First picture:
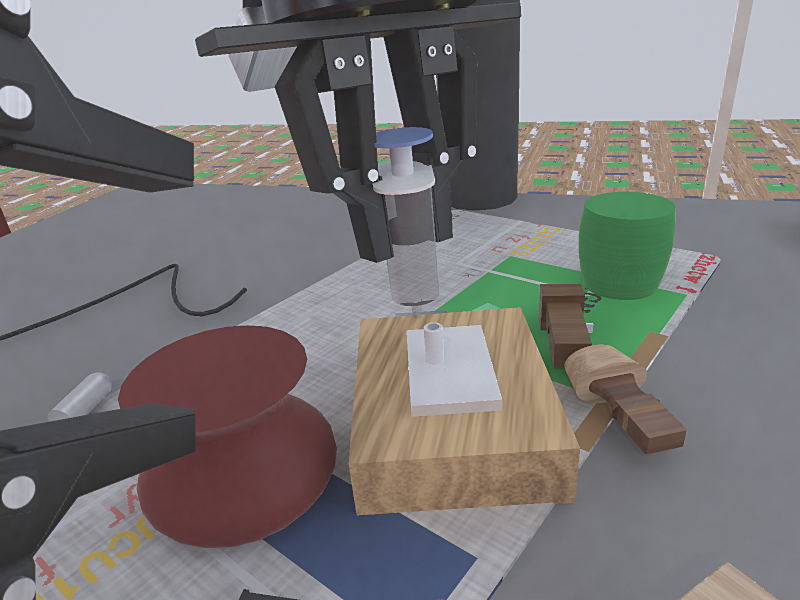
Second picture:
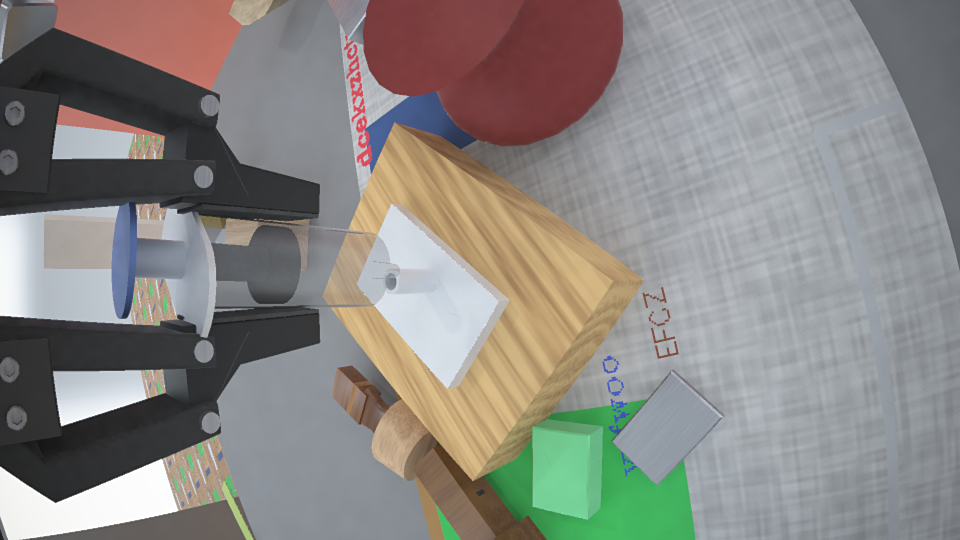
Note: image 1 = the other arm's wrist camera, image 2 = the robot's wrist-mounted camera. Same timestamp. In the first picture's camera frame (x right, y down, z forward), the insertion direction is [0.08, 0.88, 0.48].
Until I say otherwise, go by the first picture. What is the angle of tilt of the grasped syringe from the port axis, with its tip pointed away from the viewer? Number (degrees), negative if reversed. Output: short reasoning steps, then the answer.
Tip at x=417, y=316
50 mm back along its center line: x=407, y=213
If it were straight, that would be at x=410, y=212
The difference has a component of 0.6 px toward the viewer
At about 0.8 px/mm, that's 0.6 / 0.8 = 0.7 mm
Its rear end leans asin(0.7 / 50) = 1° that way, so its tip points away from the viewer
Answer: 1
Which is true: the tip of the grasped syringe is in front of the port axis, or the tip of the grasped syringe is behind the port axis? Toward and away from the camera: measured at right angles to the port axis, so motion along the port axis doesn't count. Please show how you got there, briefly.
The first picture: tip at x=417, y=316, port at x=433, y=326
The second picture: tip at x=395, y=270, port at x=390, y=281
Let g be the gap along the axis, d the offset away from the first picture's camera, and s the offset to the right in the first picture
s ≈ -6.8 mm
In the first picture it looks 5.1 mm out along the axis: 0.86 g + 0.51 d + 0.01 s = 5.1
In the second picture it looks -1.5 mm out along the axis: 0.75 g - 0.52 d + 0.4 s = -1.5
Solving: g = 4.0 mm, d = 3.4 mm
Answer: Behind
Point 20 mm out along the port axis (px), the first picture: x=431, y=287
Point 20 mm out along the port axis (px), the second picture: x=340, y=282
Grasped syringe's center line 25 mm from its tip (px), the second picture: x=328, y=267
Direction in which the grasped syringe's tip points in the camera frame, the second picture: [0.61, 0.04, 0.79]
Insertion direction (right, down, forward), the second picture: [0.62, 0.00, 0.78]
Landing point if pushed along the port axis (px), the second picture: x=404, y=271
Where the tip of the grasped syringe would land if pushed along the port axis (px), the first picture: x=418, y=323
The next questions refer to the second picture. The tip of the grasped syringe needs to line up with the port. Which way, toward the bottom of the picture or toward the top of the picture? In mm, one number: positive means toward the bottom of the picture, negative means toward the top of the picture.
3.4
